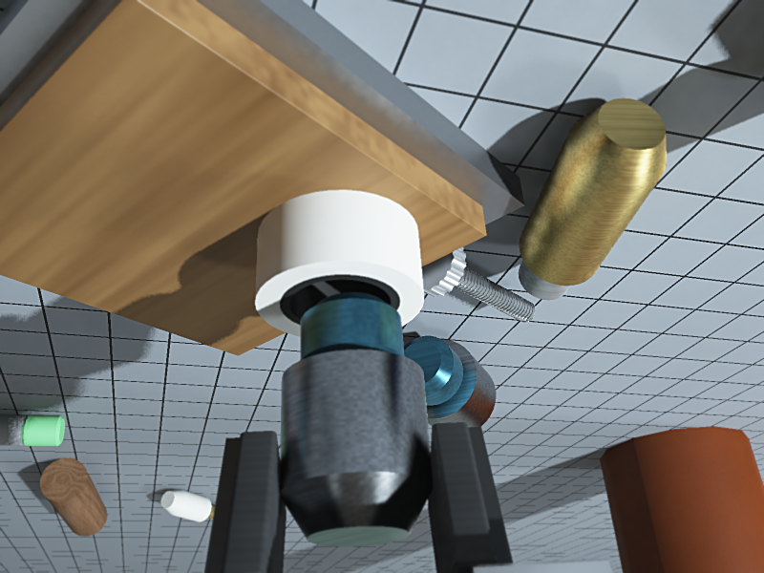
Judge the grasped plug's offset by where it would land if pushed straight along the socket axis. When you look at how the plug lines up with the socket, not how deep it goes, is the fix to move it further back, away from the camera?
Yes
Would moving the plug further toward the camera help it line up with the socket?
No
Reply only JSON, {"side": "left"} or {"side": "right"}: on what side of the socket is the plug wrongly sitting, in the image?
{"side": "right"}
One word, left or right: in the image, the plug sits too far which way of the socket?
right
